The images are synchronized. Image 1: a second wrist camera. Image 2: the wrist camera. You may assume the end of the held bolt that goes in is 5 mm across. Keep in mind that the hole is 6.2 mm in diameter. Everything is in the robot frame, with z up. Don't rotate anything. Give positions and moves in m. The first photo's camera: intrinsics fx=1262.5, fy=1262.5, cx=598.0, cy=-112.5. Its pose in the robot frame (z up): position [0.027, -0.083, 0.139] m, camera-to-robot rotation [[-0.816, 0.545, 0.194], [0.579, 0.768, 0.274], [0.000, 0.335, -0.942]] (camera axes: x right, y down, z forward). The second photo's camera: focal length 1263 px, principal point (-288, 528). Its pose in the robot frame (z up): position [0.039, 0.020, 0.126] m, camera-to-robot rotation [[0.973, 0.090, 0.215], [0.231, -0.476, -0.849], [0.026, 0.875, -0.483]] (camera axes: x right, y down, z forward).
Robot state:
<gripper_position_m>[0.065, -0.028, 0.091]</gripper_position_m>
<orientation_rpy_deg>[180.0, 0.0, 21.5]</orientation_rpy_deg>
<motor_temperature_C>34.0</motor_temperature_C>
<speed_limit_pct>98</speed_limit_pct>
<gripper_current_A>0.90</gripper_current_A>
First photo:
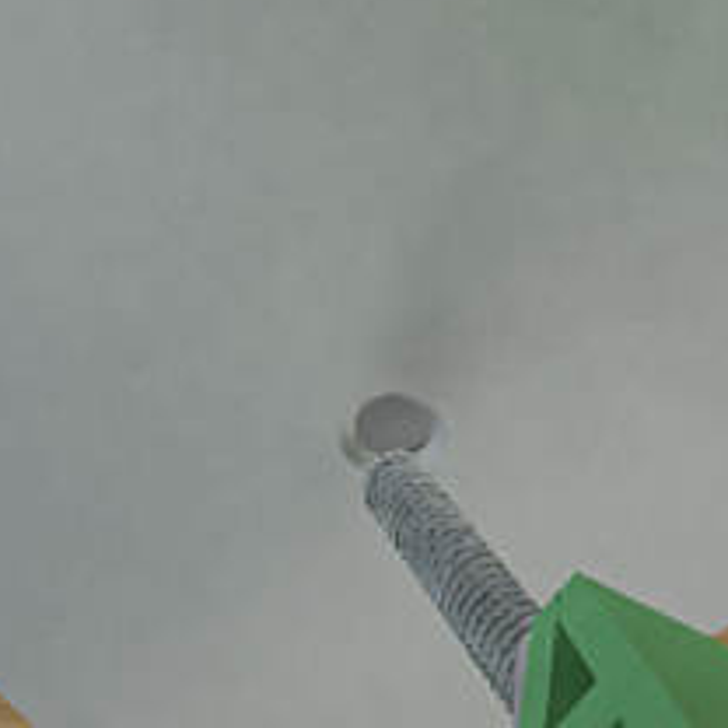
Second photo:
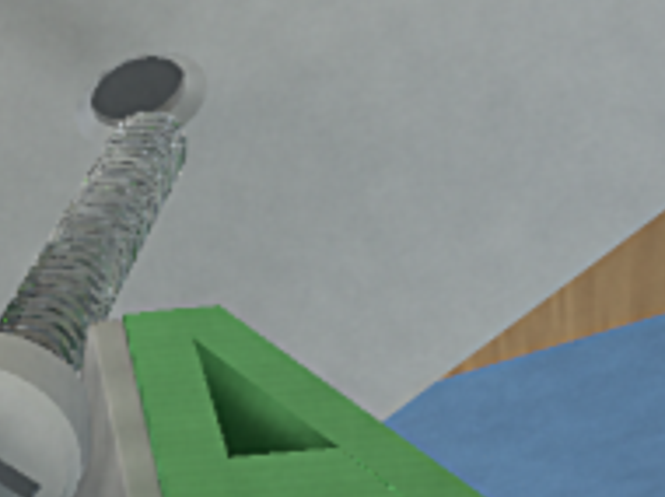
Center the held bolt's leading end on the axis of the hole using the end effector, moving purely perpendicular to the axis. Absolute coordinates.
[0.065, -0.028, 0.091]
